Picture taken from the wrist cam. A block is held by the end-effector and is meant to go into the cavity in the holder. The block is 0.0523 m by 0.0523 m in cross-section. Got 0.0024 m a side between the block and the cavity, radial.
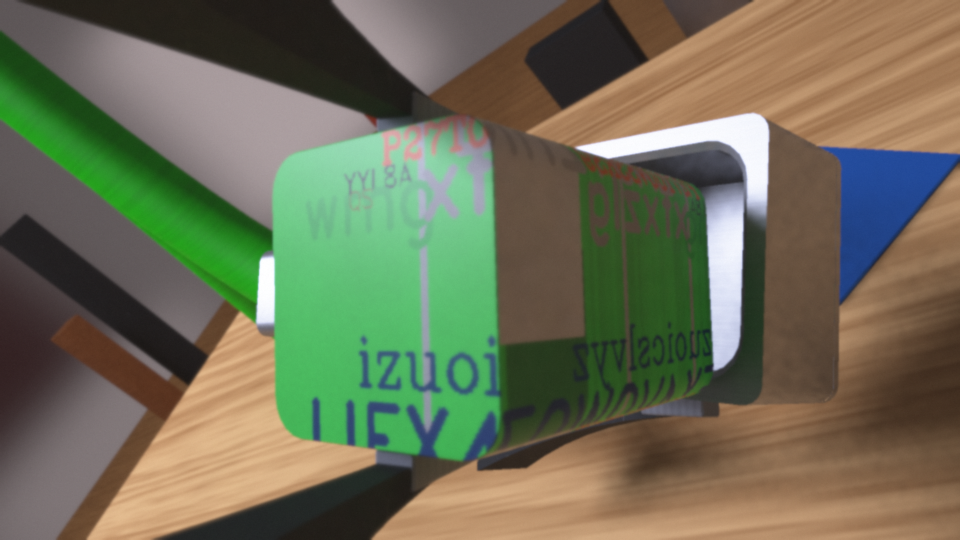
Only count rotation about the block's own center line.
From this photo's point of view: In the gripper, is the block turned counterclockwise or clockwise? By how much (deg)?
2° counterclockwise
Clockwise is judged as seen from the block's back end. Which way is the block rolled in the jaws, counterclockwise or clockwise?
counterclockwise
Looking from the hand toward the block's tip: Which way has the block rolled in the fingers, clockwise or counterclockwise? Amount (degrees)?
2° counterclockwise
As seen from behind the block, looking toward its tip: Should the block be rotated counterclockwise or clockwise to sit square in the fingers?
clockwise
